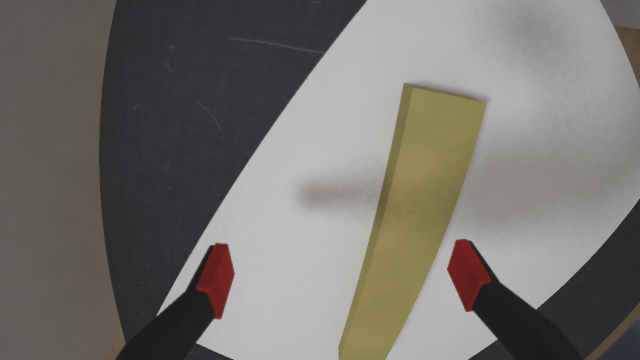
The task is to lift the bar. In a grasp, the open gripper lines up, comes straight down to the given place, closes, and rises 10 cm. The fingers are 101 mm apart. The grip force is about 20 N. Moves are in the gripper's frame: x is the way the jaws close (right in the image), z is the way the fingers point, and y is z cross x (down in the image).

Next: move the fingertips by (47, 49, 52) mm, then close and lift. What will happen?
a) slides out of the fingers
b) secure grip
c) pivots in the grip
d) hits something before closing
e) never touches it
b

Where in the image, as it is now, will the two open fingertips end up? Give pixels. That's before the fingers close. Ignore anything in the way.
(331, 263) and (469, 255)

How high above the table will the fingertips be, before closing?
5 mm

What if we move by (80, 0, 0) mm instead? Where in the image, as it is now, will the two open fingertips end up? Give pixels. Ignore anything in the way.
(408, 258) and (568, 240)

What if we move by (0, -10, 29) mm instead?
(242, 207) and (435, 205)

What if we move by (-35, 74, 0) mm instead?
(202, 341) and (364, 347)

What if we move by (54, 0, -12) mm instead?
(353, 279) and (547, 259)
